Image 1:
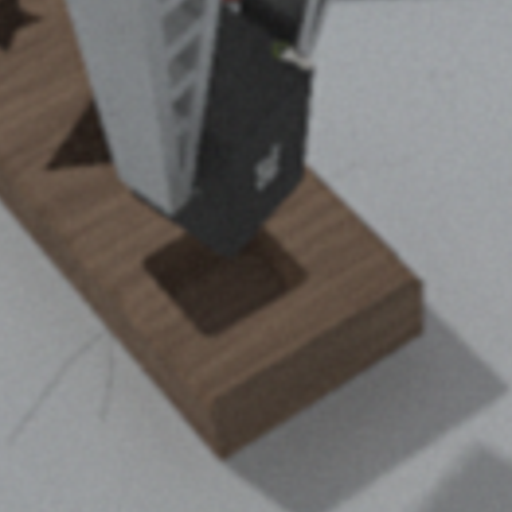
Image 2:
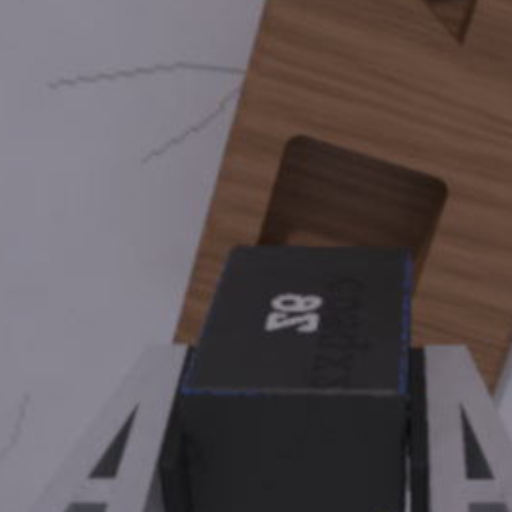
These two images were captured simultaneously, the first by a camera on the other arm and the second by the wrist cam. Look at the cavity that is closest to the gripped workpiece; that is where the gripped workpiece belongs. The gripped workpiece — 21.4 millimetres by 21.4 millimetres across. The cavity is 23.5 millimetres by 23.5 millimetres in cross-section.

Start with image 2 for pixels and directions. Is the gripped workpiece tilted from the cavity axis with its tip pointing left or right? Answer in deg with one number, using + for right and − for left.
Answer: 1
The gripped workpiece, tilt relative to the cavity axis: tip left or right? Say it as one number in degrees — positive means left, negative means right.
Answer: -1
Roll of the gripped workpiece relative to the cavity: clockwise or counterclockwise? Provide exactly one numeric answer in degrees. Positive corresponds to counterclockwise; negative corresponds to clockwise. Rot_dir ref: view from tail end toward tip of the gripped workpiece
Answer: 18
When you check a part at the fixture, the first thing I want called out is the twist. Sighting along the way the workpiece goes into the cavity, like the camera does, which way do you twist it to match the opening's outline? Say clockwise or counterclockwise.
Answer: clockwise
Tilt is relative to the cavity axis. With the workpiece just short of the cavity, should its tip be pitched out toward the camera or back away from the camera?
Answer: Back away from the camera
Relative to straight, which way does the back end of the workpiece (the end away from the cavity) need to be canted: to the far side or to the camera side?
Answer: Camera side
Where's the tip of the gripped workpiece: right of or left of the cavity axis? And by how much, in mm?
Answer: left, 1.6 mm
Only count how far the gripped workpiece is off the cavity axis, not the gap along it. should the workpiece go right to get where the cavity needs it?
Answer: yes
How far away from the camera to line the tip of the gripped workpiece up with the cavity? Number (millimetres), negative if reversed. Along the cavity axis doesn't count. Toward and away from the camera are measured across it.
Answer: -3.8
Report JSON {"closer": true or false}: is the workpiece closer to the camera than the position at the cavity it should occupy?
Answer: {"closer": false}
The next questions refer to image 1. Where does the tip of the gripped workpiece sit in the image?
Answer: [218, 186]
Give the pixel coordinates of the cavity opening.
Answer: [224, 269]
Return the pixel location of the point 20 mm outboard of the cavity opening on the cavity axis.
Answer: [214, 200]
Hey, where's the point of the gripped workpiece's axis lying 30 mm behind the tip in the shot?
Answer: [220, 78]
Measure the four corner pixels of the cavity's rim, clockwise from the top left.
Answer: [136, 260], [240, 201], [313, 278], [207, 341]
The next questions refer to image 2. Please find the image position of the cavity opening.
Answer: [346, 235]
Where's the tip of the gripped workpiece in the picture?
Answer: [322, 326]
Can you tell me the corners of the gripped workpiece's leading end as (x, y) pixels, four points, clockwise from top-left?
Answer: [227, 243], [411, 246], [410, 403], [239, 400]
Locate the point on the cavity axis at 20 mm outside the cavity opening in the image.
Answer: [341, 277]
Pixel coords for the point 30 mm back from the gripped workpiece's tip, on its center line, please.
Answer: [297, 469]
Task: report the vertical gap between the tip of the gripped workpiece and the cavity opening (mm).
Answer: 28.1 mm
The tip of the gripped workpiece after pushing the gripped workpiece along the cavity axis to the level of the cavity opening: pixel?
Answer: [332, 259]
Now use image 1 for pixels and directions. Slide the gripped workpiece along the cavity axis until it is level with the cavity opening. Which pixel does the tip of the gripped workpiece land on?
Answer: [232, 285]
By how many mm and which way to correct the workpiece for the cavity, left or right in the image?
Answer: 1.1 mm left
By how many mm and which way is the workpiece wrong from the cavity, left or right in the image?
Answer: 1.1 mm right
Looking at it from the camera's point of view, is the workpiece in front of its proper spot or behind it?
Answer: front
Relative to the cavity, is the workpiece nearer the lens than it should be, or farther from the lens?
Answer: Nearer
